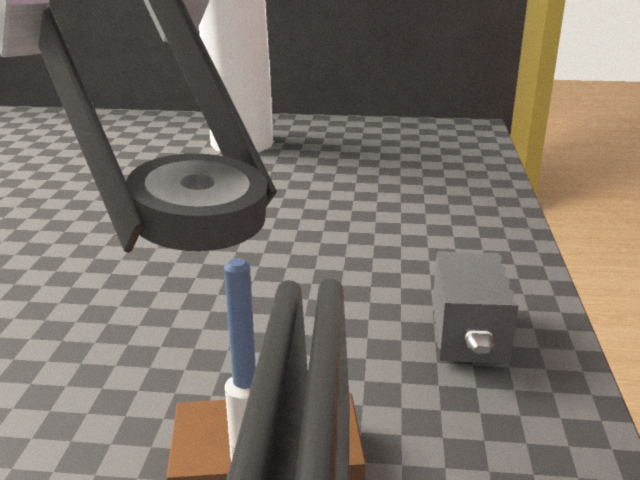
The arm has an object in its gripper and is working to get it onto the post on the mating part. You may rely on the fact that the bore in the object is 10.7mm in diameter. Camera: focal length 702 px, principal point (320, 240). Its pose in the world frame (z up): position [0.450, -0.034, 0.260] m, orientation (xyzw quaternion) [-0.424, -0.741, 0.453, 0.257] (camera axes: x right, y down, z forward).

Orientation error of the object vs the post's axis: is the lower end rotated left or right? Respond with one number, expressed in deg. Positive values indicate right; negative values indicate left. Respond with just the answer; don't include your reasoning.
-5
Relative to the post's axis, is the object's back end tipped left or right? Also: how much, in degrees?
5° right
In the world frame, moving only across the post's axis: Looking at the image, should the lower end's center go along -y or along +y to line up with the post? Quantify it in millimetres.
4 mm +y
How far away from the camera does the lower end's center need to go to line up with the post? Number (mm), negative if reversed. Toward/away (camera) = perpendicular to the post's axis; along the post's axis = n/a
7
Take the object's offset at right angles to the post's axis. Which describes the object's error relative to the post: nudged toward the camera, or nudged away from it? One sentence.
It's nudged toward the camera.
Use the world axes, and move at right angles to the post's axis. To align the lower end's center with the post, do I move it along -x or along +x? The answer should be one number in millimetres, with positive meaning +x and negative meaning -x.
-13
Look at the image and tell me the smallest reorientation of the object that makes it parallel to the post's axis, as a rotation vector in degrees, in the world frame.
[6, 0, 0]
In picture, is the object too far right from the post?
No
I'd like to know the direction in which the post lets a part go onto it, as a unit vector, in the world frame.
[0.00, 0.00, -1.00]
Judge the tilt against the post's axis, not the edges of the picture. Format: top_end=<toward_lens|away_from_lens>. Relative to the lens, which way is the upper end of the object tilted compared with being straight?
top_end=toward_lens
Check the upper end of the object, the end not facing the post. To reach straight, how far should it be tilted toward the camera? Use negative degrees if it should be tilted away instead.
-4°
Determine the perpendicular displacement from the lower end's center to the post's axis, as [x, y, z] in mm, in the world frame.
[-12.9, 4.3, 0.0]
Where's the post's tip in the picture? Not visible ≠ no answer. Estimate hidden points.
(236, 261)
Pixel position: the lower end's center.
(197, 216)
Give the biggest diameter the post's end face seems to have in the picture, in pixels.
16
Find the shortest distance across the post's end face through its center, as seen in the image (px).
8
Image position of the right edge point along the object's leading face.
(265, 216)
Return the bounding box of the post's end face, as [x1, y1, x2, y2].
[228, 258, 245, 265]
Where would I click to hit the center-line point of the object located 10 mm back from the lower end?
(197, 188)
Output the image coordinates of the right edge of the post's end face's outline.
(245, 261)
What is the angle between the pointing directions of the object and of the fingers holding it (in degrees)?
55
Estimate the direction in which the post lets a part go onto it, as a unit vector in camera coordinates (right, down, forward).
[0.00, 0.89, 0.46]
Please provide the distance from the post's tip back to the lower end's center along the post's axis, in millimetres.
21
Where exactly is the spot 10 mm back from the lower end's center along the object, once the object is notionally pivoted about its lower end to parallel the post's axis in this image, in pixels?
(195, 187)
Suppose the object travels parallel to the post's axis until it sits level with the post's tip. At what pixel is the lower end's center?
(203, 275)
